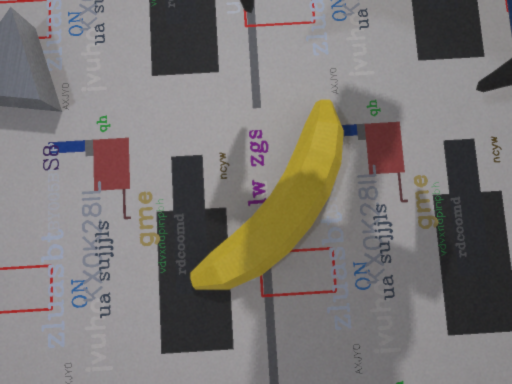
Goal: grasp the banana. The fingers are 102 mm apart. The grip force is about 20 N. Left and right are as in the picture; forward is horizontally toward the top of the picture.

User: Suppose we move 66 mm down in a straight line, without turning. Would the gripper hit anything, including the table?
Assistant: Yes.
